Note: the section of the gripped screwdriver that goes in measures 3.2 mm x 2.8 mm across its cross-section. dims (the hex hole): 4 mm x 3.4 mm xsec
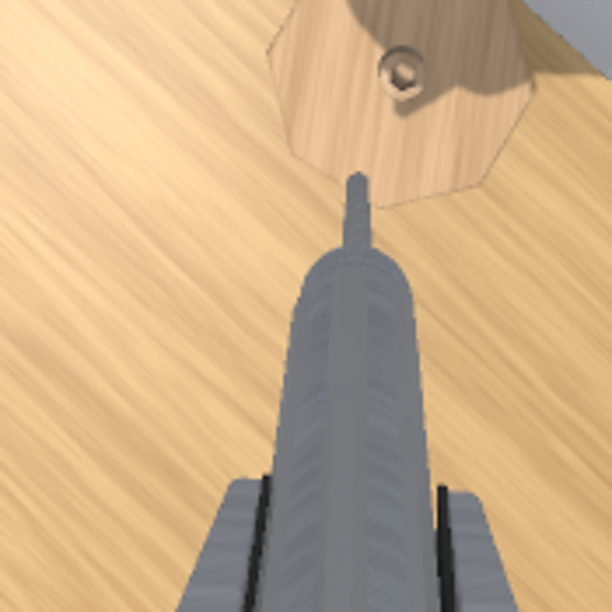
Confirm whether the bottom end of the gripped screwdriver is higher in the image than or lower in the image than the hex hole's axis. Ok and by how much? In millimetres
Lower, 9.4 mm
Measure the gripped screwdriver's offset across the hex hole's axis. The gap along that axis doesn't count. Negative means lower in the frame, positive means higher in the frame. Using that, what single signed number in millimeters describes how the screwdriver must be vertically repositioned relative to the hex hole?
+9.4 mm
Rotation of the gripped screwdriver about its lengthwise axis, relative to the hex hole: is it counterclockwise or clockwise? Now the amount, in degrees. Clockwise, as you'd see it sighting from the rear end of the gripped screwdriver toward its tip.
Unclear from this view: probably between 6° clockwise and 29° counterclockwise. I'd look again from closer, or from another side.
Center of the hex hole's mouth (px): (402, 77)
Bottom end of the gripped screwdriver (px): (358, 183)
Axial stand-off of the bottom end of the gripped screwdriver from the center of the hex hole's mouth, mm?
Unclear from nearly end-on: roughly 1 to 22 mm. A side view would help.
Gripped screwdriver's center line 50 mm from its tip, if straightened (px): (355, 347)
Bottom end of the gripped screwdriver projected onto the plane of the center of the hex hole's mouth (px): (358, 145)
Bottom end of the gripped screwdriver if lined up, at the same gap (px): (406, 108)
